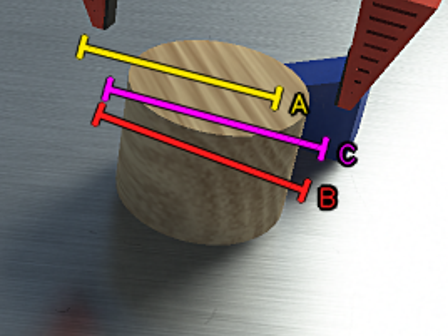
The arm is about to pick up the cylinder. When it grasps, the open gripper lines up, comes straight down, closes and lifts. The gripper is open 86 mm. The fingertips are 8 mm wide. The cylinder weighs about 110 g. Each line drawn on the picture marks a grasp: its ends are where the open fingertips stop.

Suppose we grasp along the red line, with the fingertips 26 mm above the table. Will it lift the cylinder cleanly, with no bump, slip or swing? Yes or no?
Yes
